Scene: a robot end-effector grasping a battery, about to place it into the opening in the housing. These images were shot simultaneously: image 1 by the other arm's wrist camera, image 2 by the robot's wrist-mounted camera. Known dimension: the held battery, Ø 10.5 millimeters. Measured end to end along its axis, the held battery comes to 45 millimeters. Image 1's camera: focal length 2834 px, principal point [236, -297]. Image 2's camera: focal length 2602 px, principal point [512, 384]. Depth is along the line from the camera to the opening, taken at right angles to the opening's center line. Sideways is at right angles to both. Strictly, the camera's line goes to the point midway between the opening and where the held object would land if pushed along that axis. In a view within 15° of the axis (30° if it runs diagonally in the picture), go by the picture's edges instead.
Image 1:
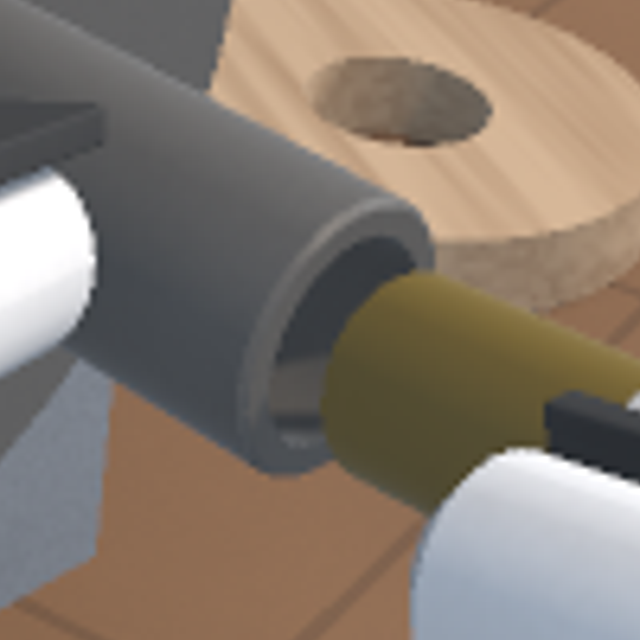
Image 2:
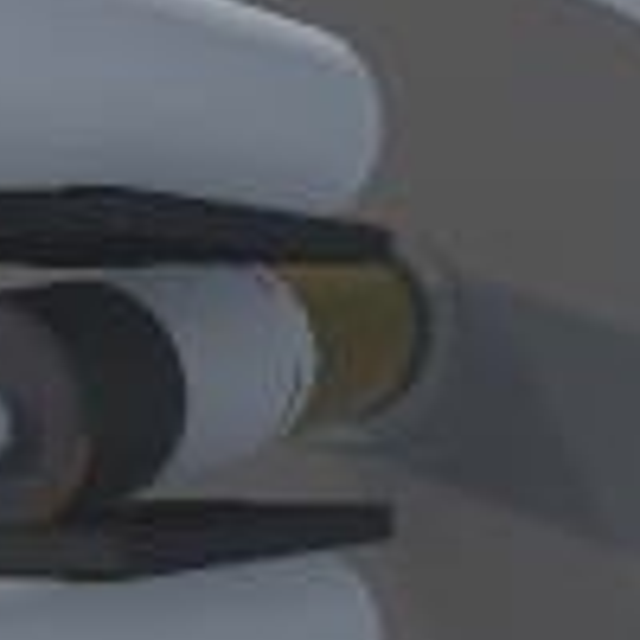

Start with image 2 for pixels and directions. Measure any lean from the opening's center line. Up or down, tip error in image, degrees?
Up 9.5°
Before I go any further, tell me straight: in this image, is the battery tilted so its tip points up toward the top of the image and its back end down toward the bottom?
Yes
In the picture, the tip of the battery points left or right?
right
